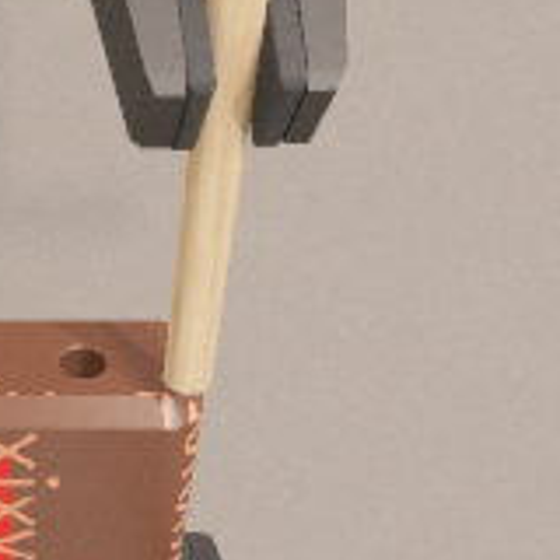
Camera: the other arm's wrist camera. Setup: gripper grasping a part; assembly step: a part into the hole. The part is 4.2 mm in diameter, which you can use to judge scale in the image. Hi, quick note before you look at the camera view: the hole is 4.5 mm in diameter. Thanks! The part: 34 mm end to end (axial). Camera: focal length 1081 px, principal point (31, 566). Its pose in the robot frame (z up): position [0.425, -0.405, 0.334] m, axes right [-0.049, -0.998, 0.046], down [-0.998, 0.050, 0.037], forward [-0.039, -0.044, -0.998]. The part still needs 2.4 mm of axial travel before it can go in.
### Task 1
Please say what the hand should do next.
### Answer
Swing the part's rear end 4° toward the viewer, pivoting on its leading end. Shift the part 9.6 mm to the left and 4.5 mm away from the viewer. Then guide it straight in.

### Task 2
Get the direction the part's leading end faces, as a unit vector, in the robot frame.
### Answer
[-0.73, 0.01, -0.68]

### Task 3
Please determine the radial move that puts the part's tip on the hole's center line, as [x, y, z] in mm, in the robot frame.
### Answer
[4.5, 8.6, -4.2]
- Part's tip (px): (186, 379)
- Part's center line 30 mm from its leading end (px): (233, 19)
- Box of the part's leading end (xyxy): [163, 366, 210, 393]
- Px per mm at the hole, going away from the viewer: 6.8
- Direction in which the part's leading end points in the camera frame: [0.00, 0.71, 0.71]
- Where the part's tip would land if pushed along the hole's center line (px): (184, 400)
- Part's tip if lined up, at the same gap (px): (83, 341)
